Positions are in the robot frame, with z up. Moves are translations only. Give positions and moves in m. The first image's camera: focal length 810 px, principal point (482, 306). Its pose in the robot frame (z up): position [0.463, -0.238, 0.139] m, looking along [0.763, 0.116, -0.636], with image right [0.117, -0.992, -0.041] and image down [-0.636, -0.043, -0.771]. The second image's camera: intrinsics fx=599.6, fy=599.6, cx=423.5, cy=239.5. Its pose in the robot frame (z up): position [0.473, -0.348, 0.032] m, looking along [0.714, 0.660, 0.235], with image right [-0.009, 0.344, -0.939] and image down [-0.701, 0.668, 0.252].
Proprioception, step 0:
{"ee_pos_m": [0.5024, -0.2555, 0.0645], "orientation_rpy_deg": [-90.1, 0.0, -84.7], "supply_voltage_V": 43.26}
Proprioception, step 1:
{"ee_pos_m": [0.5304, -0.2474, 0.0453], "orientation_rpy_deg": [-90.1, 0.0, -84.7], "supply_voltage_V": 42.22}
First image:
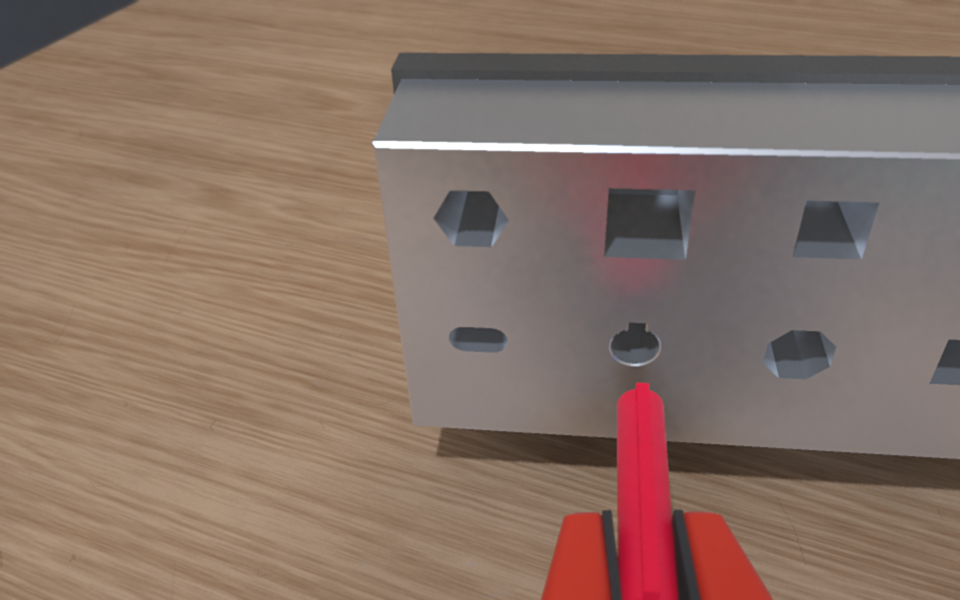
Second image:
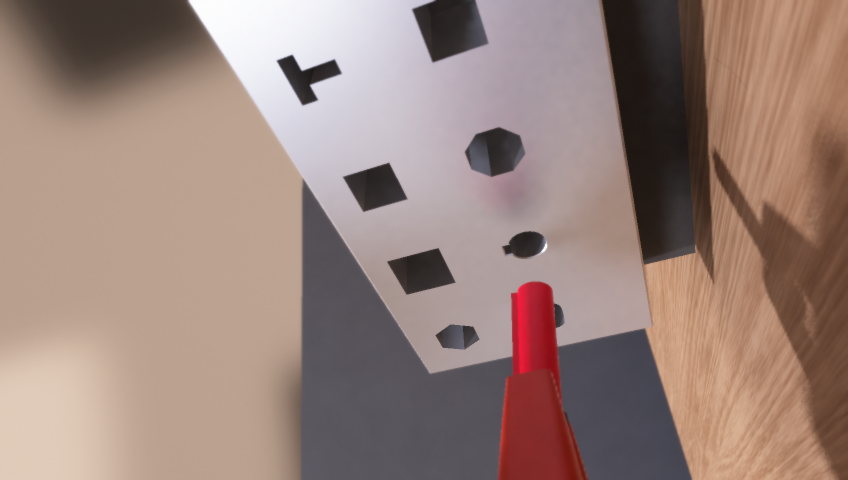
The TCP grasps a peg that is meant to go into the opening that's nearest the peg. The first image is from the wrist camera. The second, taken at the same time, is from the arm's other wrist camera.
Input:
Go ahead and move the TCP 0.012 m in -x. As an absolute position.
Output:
[0.5184, -0.2474, 0.0453]
